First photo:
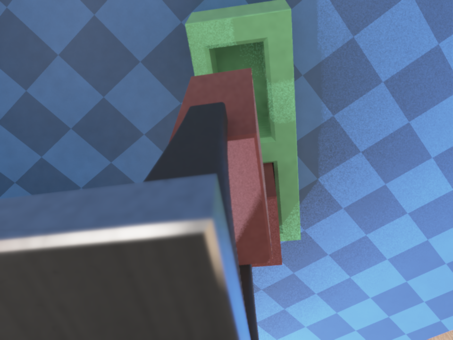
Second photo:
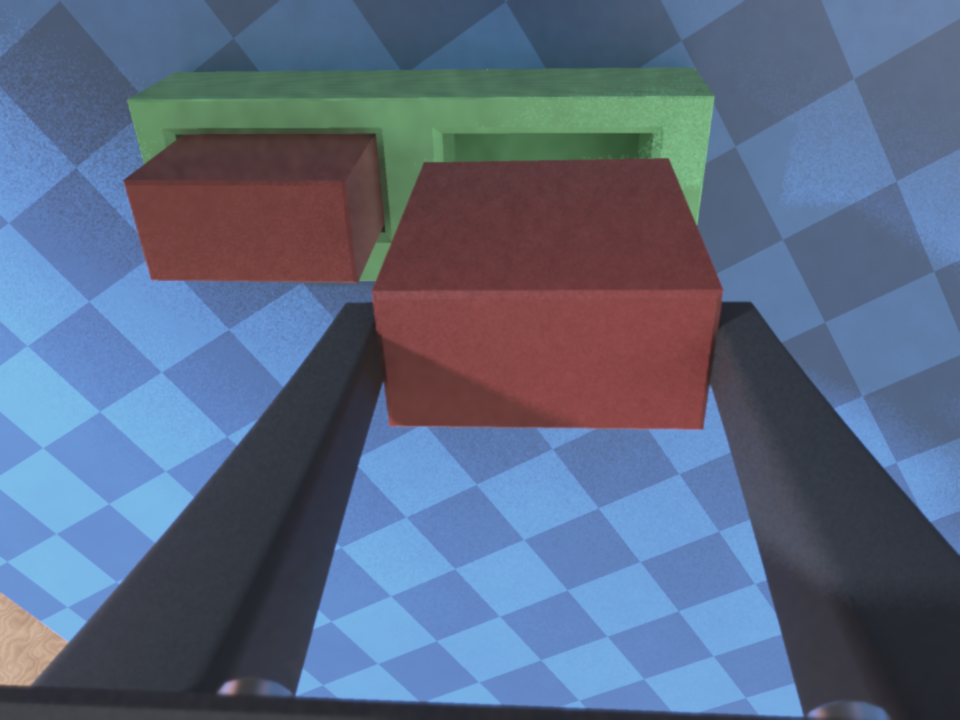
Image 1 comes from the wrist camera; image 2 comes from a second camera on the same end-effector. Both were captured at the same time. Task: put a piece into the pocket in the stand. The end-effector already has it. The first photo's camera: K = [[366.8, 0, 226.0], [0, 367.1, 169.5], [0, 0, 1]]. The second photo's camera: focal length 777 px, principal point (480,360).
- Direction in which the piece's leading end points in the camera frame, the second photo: [0.07, -0.54, 0.84]
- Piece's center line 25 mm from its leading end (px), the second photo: (544,270)
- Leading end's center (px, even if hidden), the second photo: (544,215)
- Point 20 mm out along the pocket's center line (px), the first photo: (242,114)
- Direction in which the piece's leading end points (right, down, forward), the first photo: [0.03, -0.54, 0.84]
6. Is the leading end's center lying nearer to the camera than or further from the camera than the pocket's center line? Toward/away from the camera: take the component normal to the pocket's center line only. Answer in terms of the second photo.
Nearer
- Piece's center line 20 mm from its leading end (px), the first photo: (229,150)
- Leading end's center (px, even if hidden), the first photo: (230,126)
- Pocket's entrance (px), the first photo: (242,97)
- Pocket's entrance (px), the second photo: (545,188)
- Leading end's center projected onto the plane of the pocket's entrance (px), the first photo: (231,99)
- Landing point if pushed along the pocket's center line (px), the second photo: (544,166)
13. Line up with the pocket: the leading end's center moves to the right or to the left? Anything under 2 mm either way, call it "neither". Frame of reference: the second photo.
neither
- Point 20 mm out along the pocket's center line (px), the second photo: (545,220)
